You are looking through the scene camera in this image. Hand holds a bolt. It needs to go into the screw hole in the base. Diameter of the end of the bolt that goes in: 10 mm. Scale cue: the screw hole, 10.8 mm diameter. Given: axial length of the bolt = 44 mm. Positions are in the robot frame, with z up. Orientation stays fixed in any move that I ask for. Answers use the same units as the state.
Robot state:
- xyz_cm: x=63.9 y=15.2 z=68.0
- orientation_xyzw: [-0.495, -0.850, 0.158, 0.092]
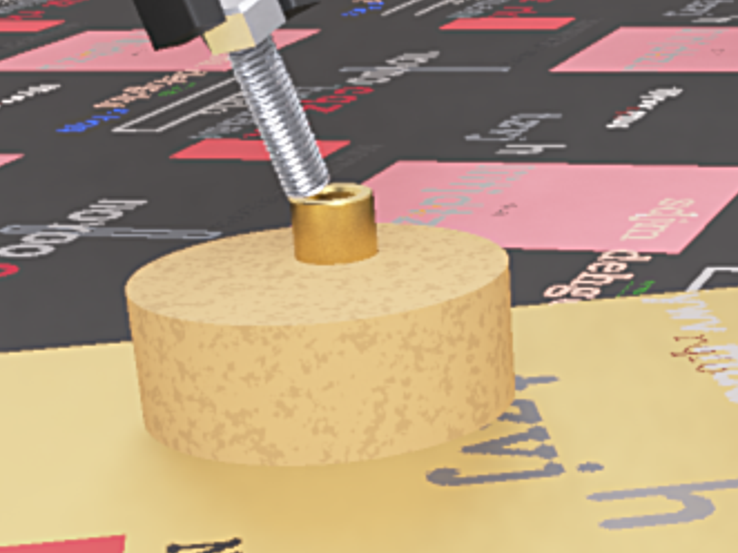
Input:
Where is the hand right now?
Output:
x=63.9 y=15.2 z=68.0
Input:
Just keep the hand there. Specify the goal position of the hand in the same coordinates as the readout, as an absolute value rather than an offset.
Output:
x=63.9 y=15.2 z=68.0
